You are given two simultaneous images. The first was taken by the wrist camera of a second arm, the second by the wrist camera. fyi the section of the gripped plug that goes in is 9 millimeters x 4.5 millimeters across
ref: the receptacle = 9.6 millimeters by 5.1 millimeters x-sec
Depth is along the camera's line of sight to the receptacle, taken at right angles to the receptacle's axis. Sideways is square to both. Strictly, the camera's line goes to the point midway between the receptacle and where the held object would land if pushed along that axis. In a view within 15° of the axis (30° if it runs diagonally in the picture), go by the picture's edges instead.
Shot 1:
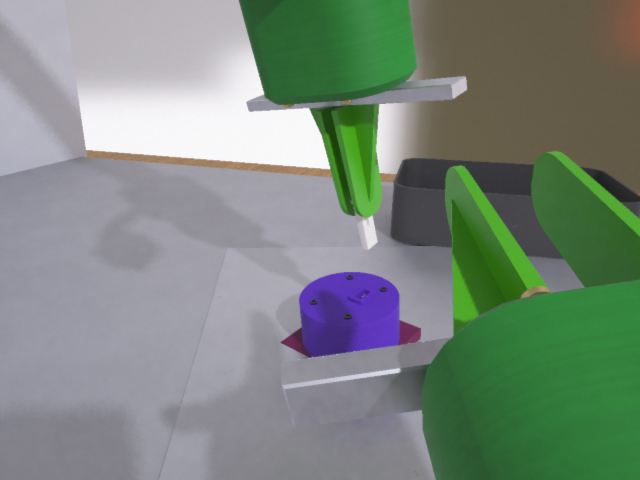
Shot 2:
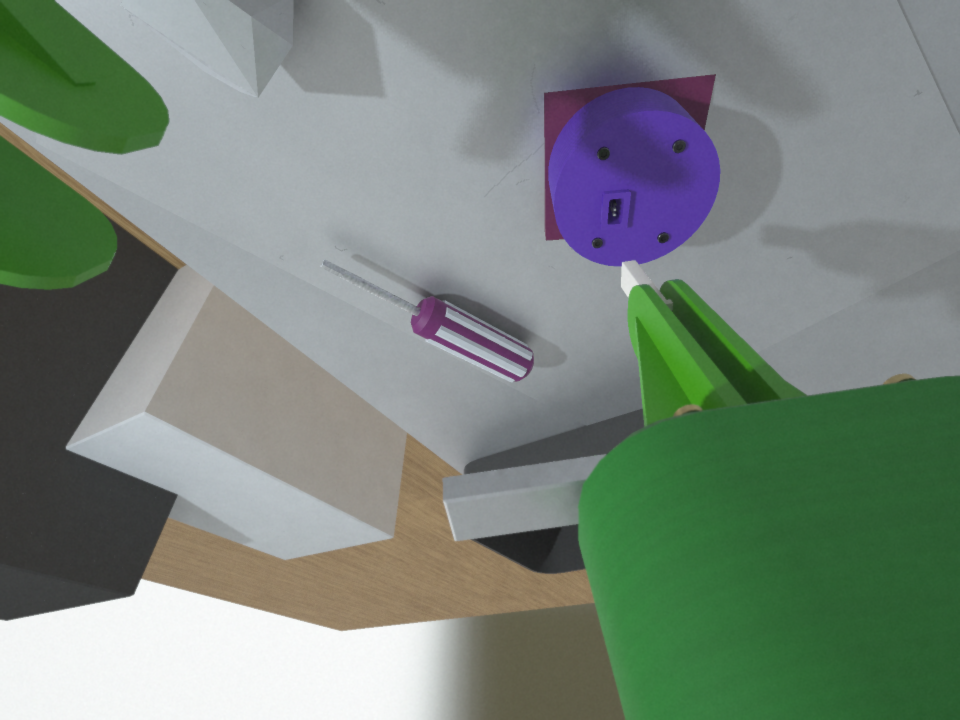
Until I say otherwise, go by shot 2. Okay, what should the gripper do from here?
Tilt the gripped plug's back end 8° to the left and 4° away from the viewer, pivoting on its tip. Move the gripped plug 3.1 mm to the right and 7.6 mm toward the viewer. Then guide it straight in.

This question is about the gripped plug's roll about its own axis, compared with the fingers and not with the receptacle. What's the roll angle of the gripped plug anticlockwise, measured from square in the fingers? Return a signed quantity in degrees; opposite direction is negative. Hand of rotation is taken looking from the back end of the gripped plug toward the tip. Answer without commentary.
0

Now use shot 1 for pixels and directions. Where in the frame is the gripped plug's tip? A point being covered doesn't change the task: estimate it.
(369, 245)

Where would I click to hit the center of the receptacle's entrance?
(362, 294)

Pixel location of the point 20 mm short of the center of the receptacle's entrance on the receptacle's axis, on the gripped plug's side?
(361, 262)

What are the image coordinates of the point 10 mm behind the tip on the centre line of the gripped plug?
(366, 229)

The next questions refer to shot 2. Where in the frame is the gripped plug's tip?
(627, 273)

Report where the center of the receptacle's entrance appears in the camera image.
(615, 211)

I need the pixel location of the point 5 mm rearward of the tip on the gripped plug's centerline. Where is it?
(633, 280)

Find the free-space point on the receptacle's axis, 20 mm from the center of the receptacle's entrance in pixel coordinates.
(626, 240)

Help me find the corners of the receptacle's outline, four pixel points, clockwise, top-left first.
(609, 199), (624, 198), (621, 223), (607, 224)

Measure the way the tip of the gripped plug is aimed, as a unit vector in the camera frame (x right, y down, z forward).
[-0.07, -0.59, 0.80]

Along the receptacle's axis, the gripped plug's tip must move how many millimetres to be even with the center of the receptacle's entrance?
26.6 mm

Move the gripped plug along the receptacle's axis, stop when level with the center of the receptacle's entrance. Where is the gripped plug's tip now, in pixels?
(613, 232)

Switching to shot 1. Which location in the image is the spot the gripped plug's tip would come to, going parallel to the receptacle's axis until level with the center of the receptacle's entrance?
(371, 287)
